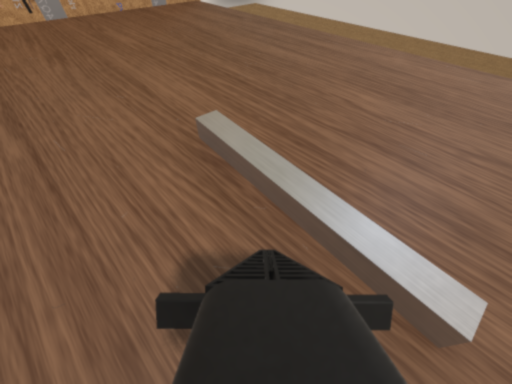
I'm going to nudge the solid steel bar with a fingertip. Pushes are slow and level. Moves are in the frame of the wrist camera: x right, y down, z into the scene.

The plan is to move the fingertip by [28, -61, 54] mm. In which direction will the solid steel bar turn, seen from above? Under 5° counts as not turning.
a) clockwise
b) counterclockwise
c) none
c

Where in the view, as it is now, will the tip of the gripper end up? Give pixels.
[295, 173]
